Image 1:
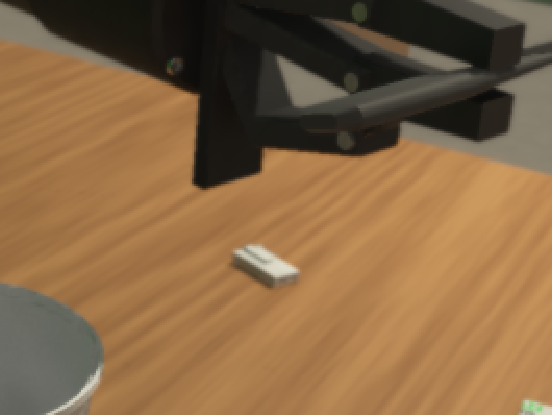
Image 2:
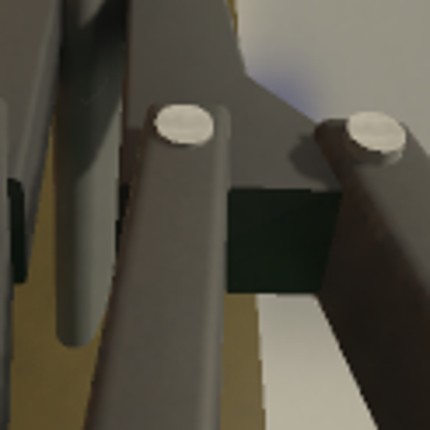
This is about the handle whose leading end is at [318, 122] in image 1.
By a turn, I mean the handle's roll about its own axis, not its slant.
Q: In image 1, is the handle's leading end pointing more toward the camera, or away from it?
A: Toward
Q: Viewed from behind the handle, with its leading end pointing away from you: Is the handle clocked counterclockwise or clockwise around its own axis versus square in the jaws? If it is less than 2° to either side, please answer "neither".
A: Clockwise
